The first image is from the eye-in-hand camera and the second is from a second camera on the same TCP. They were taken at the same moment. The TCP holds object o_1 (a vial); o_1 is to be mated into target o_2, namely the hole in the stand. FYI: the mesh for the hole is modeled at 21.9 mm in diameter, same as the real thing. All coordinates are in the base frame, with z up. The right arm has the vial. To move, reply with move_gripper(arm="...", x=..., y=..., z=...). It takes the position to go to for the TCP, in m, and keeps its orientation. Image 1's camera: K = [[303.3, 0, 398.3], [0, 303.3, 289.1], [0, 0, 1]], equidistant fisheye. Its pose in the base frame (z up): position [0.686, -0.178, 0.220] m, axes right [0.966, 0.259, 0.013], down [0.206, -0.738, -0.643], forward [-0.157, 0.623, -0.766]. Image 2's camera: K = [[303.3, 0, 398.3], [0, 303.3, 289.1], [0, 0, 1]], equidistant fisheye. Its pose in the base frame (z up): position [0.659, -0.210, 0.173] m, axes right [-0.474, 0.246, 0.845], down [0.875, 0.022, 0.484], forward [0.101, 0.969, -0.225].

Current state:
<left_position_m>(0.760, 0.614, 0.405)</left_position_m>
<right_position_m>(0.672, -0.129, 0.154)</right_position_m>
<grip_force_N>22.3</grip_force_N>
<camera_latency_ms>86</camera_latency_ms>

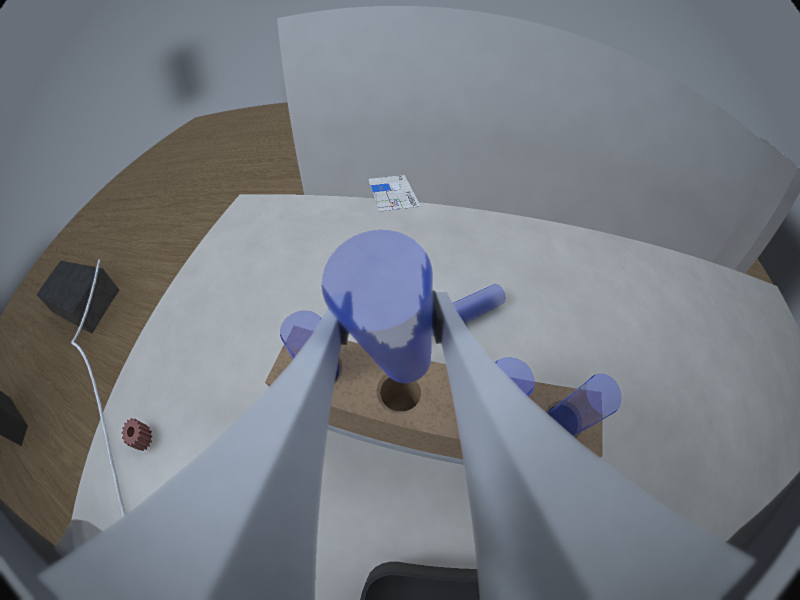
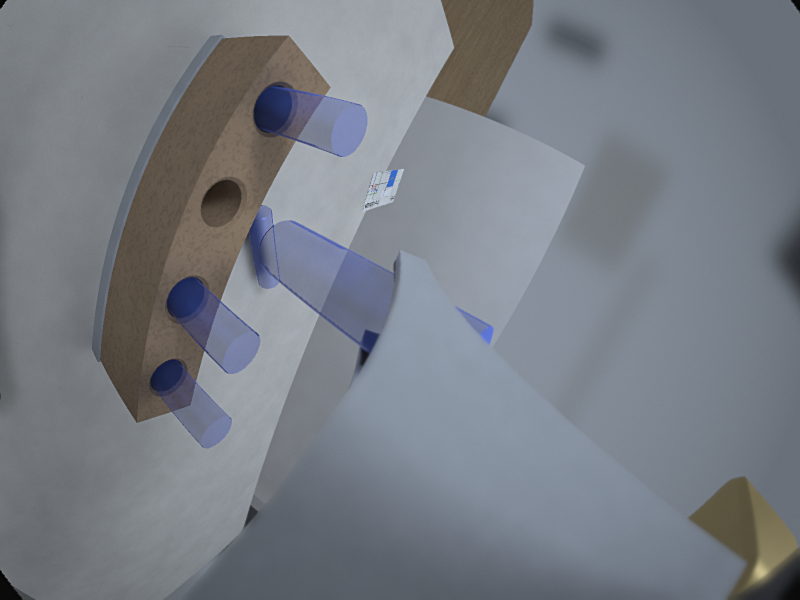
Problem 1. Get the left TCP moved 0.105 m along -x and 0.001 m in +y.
move_gripper(arm="left", x=0.655, y=0.615, z=0.405)
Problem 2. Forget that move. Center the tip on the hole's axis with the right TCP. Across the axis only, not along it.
move_gripper(arm="right", x=0.670, y=-0.129, z=0.154)
